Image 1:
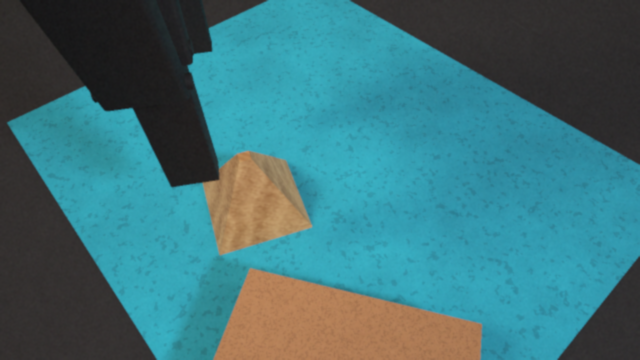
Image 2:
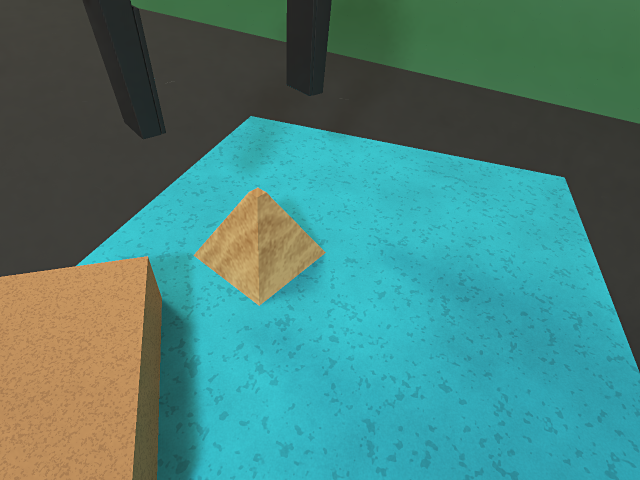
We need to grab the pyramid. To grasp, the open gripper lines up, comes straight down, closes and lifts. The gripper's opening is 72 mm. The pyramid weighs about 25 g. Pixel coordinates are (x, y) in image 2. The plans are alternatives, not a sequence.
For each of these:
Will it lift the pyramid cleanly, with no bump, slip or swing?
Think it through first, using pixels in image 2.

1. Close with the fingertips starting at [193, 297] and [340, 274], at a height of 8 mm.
Way in: clear.
The fingers overlap it by 11 mm from their tips.
They meet a corner or a slope.
That's too steep for friction to hold.
Answer: No

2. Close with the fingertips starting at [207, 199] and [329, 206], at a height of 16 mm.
Way in: clear.
The fingers overlap it by 6 mm from their tips.
They meet a corner or a slope.
That's too steep for friction to hold.
Answer: No
